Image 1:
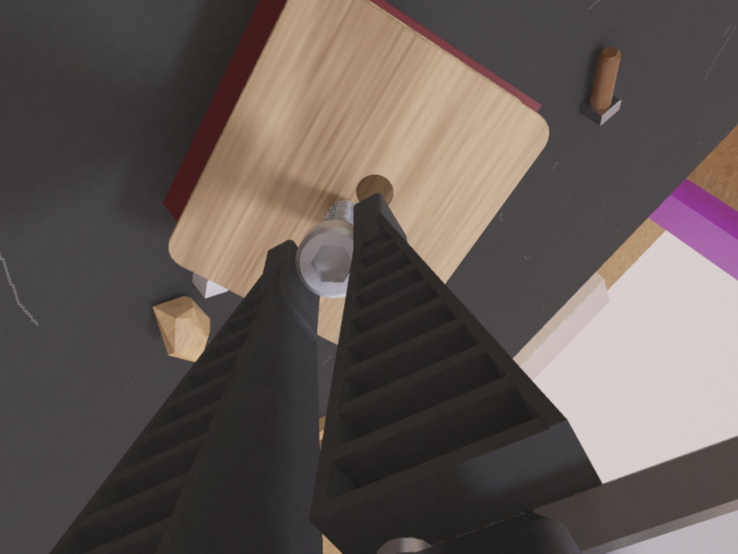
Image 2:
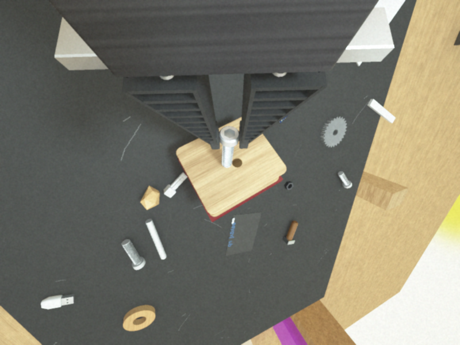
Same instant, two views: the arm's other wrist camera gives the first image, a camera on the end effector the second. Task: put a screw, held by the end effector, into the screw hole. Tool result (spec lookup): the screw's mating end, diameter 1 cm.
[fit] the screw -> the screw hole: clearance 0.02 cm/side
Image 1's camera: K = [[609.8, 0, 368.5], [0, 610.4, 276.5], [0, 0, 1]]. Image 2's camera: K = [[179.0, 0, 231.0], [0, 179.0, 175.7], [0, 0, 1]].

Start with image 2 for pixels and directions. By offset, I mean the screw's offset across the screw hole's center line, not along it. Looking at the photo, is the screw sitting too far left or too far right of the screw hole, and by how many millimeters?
Too far left, 10.1 mm
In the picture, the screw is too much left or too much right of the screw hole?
Too much left
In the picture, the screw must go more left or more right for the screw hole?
More right
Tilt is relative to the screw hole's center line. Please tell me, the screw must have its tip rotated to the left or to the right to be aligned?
To the right.
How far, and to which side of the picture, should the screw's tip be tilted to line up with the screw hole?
2° to the right
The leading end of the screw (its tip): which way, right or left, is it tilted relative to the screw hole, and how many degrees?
Left, 2°
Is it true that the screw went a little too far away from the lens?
No
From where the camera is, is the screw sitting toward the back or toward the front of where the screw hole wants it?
front
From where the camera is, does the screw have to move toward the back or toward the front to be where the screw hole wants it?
back
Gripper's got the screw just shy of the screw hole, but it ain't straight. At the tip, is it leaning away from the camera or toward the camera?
Toward
